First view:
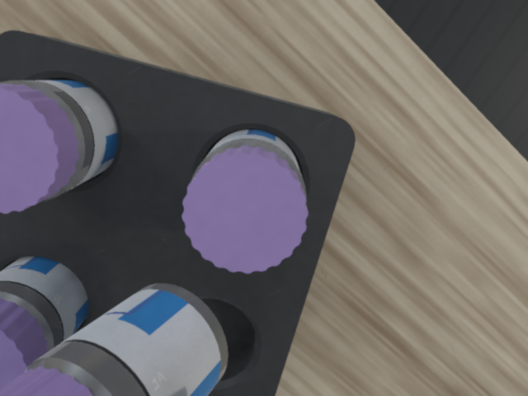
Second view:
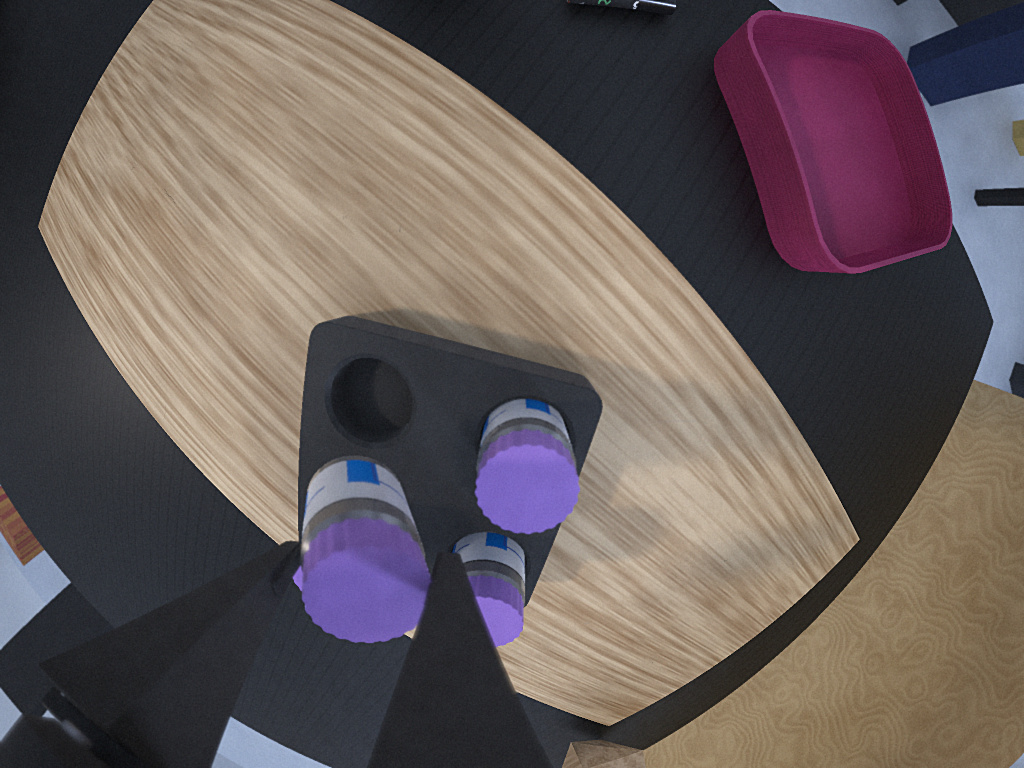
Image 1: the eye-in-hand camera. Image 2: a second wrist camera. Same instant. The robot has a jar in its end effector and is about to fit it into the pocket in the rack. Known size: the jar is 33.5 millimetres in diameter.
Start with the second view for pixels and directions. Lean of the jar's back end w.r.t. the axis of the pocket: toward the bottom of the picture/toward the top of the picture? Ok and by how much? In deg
up, 1 degree
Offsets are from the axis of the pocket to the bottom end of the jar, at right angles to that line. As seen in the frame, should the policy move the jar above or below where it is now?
Above
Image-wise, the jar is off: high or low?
Low
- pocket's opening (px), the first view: [208, 344]
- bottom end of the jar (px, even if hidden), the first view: [179, 334]
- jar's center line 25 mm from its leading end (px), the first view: [118, 390]
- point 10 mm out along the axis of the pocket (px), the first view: [204, 361]
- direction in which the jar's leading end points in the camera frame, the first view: [0.41, -0.26, 0.87]
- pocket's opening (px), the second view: [368, 403]
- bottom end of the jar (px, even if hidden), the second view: [355, 498]
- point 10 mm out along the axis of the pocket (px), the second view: [359, 411]
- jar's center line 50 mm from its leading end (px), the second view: [368, 595]
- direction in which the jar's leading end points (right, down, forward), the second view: [-0.40, -0.21, 0.89]
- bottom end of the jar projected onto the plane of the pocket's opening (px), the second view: [382, 459]
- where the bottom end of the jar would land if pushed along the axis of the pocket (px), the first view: [197, 284]
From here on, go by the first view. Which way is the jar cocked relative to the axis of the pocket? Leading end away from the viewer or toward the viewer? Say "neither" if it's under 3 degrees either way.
toward
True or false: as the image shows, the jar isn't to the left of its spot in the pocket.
False
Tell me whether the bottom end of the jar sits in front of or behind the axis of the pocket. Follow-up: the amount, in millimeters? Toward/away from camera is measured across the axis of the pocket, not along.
in front, 22.3 mm
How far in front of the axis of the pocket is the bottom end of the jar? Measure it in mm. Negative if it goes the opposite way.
22.3
